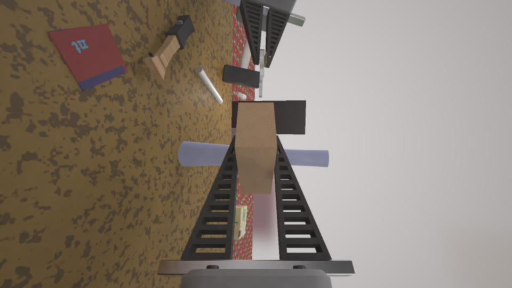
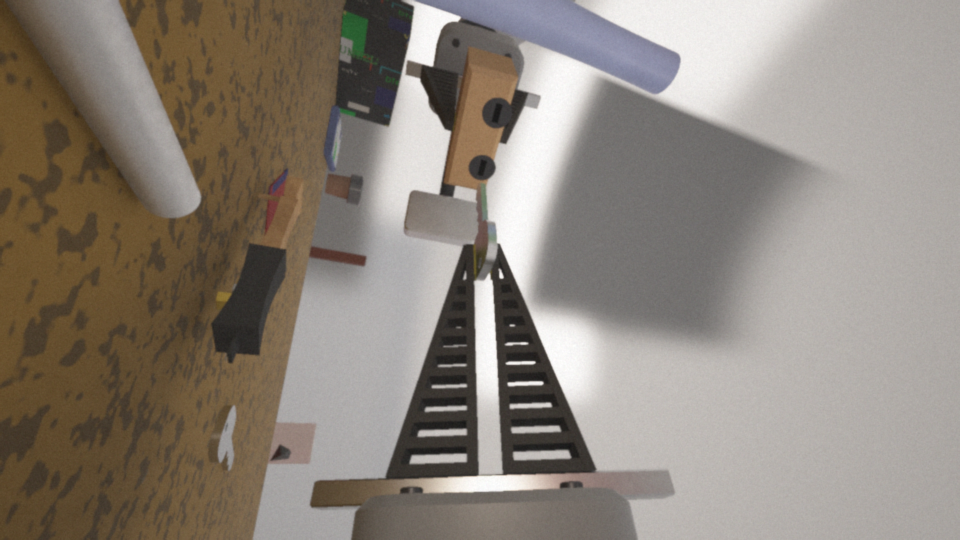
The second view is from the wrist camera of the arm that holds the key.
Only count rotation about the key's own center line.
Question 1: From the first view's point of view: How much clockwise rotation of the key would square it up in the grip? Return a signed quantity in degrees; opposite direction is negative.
19

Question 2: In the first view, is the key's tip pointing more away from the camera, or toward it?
Toward

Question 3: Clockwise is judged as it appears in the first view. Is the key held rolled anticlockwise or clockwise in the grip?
Anticlockwise
